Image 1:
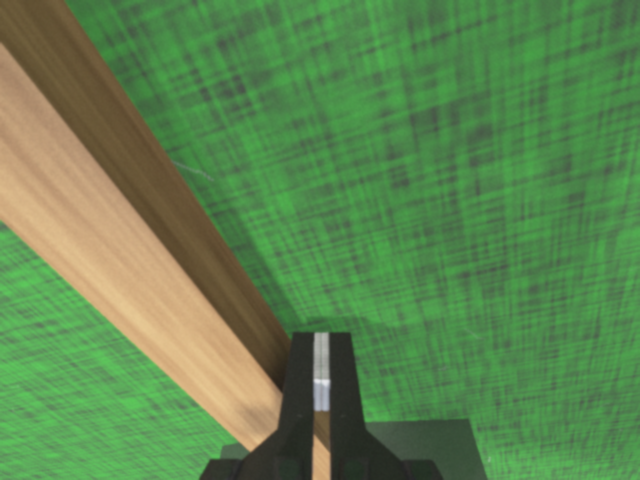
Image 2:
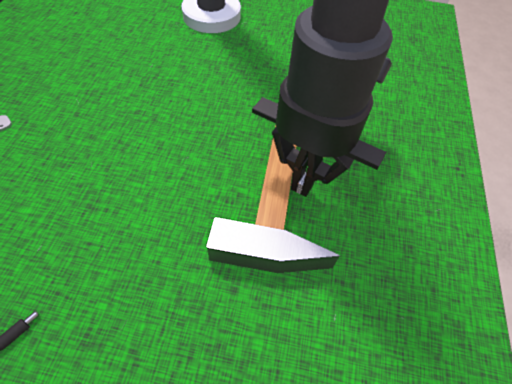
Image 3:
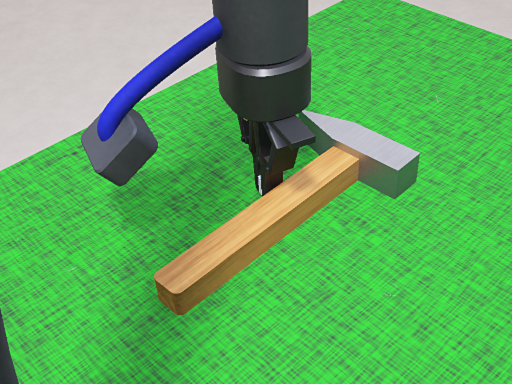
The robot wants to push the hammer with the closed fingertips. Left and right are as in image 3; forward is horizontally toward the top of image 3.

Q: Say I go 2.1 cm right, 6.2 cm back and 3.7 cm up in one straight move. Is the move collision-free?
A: No
